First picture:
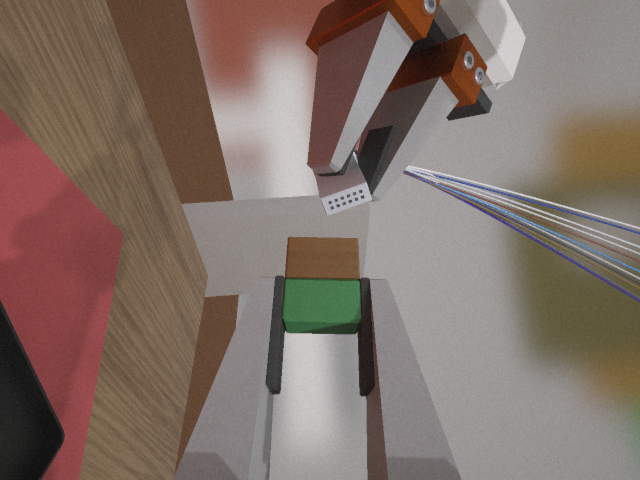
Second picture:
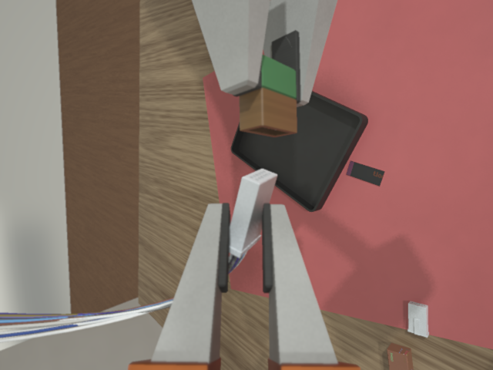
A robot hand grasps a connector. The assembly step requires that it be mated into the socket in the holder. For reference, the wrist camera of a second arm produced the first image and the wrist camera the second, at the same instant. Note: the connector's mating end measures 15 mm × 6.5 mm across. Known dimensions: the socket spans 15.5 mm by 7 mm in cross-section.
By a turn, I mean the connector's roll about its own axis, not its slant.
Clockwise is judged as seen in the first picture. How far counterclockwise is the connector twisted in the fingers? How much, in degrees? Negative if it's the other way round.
-28
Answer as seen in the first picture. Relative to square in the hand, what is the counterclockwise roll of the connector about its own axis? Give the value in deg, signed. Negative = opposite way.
-28
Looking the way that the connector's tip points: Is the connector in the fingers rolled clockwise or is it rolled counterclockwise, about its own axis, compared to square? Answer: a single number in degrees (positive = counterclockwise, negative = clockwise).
+28
